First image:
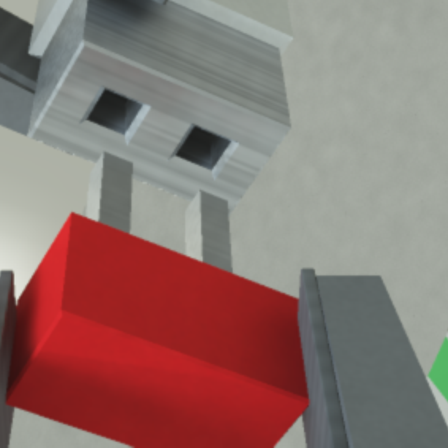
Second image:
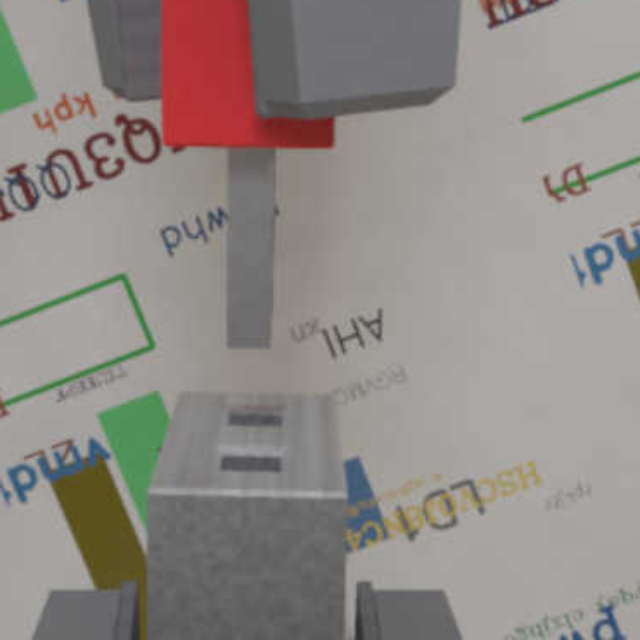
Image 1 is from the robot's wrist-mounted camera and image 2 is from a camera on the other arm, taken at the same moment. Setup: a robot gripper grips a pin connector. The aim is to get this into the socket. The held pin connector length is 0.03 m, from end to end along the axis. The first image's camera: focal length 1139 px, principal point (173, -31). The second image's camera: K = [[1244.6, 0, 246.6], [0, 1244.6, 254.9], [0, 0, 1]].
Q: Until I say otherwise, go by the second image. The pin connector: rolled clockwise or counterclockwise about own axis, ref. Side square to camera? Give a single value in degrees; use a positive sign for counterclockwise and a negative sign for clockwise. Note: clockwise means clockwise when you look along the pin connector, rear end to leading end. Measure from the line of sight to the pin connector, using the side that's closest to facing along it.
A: -1.8

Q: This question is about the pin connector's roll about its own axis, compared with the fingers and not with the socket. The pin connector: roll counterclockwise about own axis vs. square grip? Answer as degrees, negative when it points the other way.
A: -27.0

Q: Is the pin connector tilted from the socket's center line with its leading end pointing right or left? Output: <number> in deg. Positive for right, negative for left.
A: 0.1

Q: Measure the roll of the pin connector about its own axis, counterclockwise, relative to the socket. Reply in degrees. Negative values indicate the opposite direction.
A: 0.0
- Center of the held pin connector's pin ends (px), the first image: (159, 187)
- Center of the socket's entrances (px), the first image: (159, 134)
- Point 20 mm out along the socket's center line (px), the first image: (157, 251)
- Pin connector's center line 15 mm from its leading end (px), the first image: (158, 284)
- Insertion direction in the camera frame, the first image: [0.00, -0.49, 0.87]
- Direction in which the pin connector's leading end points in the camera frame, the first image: [0.00, -0.49, 0.87]
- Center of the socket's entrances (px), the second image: (252, 435)
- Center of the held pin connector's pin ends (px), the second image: (251, 326)
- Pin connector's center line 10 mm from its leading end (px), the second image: (252, 213)
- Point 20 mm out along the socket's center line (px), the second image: (255, 212)
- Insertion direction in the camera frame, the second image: [-0.01, 0.99, 0.17]
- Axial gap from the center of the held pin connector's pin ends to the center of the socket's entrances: 9.9 mm
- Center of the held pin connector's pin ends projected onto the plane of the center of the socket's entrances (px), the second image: (250, 435)
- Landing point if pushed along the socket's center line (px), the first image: (159, 133)

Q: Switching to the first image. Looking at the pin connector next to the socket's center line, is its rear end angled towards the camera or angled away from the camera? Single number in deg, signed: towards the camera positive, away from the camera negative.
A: 0.0
